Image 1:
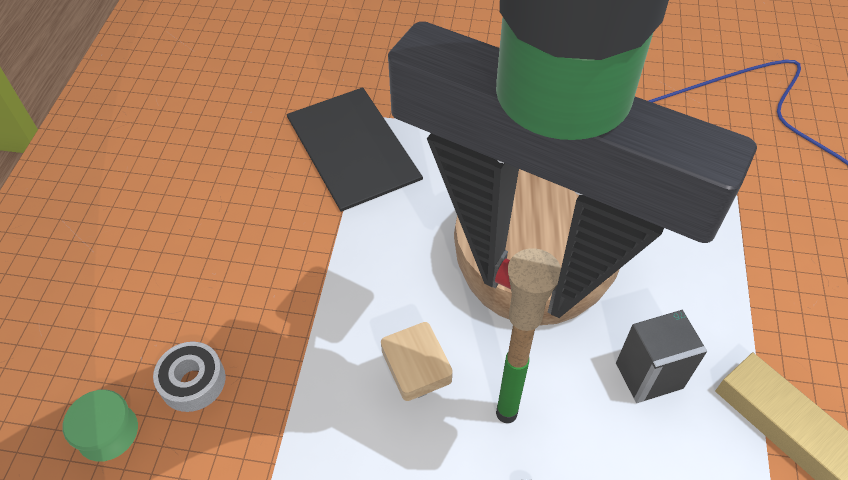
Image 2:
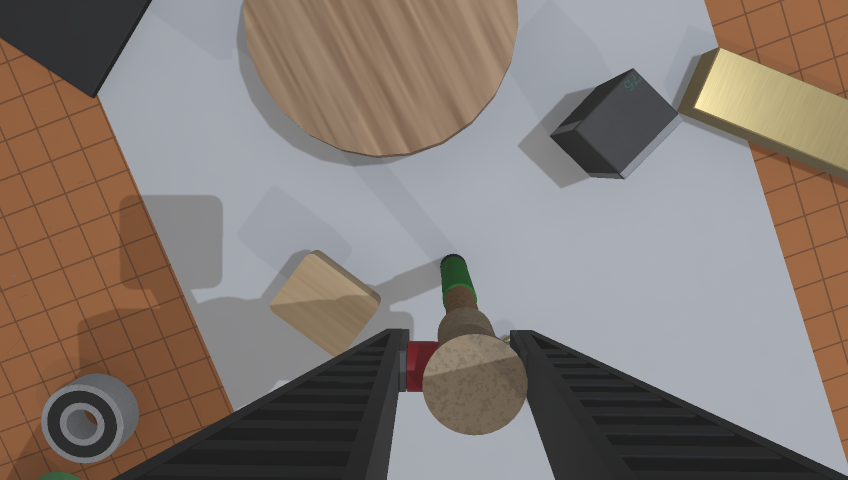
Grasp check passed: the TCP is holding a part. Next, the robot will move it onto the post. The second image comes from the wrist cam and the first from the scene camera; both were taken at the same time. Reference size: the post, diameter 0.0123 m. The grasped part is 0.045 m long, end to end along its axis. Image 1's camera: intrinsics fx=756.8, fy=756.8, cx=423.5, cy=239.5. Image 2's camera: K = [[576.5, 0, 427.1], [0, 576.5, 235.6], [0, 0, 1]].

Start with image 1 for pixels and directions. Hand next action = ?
It's lined up and straight, so guide it straight on.
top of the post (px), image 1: (524, 324)
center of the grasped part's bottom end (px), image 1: (525, 316)
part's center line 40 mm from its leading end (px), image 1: (533, 275)
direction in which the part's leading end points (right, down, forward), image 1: [0.01, 0.58, 0.81]
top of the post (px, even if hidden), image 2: (465, 327)
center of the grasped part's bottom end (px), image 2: (465, 333)
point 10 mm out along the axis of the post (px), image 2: (466, 336)
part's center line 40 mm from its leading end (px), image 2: (473, 378)
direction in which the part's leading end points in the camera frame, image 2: [0.01, -0.12, 0.99]
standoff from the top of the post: 8.0 mm
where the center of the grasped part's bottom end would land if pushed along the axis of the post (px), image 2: (464, 327)
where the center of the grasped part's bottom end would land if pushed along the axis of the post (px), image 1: (524, 323)
